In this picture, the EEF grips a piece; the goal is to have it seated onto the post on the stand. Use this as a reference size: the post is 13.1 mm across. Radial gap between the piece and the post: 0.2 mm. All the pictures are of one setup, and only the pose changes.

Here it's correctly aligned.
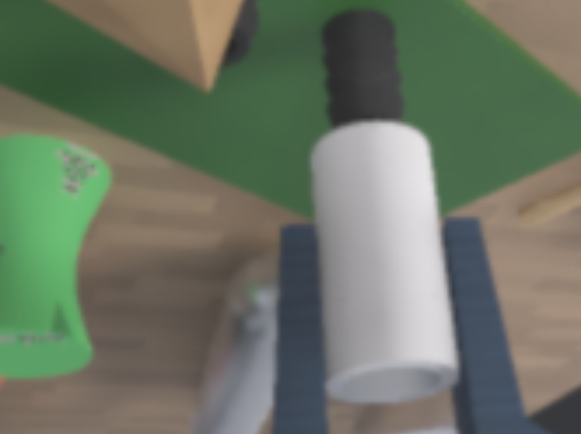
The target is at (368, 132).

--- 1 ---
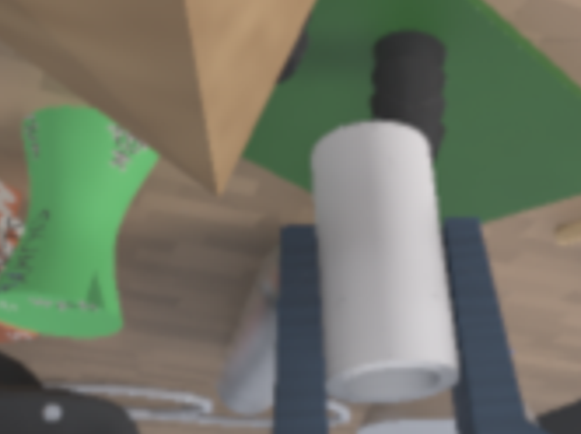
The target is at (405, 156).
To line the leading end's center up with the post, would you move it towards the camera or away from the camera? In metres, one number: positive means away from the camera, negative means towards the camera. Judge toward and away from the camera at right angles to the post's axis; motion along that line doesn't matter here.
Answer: 0.0038
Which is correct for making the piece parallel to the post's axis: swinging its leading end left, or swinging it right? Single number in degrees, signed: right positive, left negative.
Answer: 8
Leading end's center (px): (370, 153)

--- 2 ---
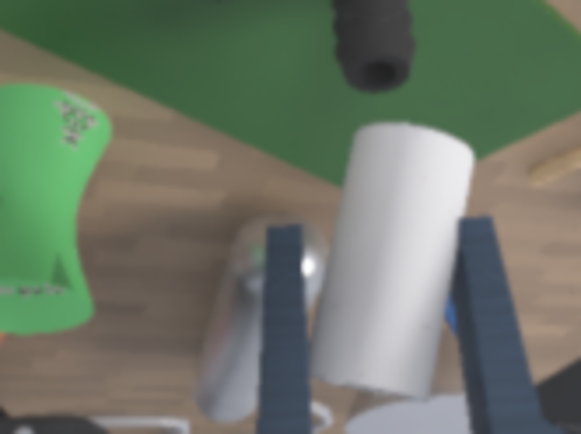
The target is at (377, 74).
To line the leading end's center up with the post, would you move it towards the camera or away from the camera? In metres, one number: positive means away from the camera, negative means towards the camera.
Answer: -0.0050
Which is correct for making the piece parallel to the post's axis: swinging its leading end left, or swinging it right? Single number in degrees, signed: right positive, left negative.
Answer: -17
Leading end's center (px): (414, 145)

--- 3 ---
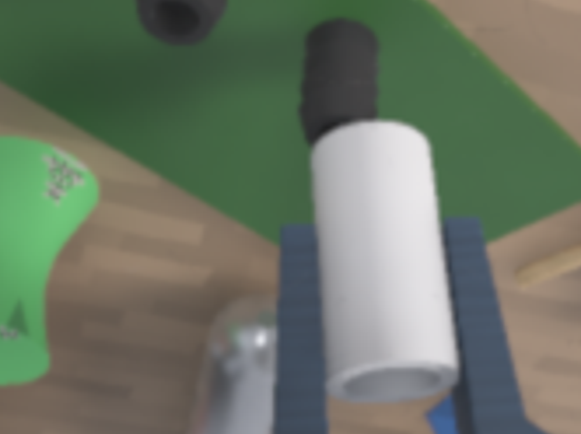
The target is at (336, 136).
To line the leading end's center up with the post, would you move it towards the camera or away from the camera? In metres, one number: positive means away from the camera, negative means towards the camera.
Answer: -0.0019
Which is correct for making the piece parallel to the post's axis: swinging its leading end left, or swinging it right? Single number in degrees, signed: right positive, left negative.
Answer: 6
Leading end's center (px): (370, 153)

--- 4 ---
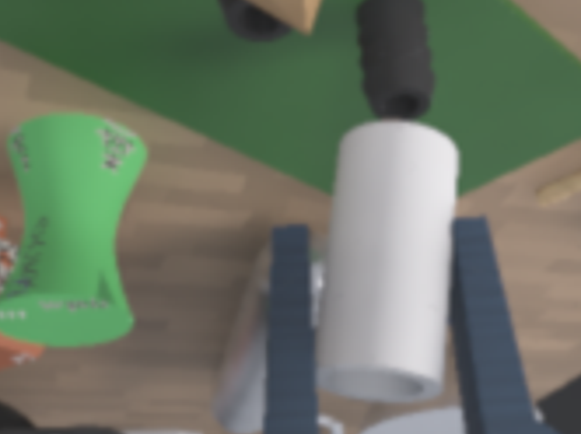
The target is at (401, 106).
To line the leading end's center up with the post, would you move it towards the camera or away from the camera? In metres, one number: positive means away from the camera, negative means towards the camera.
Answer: 0.0051
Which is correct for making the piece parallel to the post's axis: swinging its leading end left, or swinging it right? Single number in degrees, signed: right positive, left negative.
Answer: -11
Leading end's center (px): (398, 151)

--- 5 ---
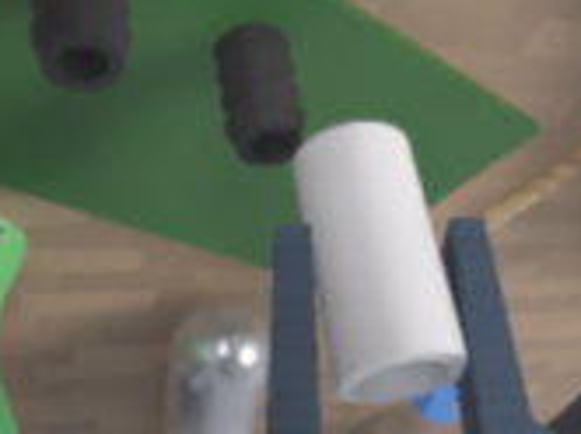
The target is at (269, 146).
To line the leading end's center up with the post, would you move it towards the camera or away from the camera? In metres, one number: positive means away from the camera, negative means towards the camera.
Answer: -0.0048
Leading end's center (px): (350, 156)
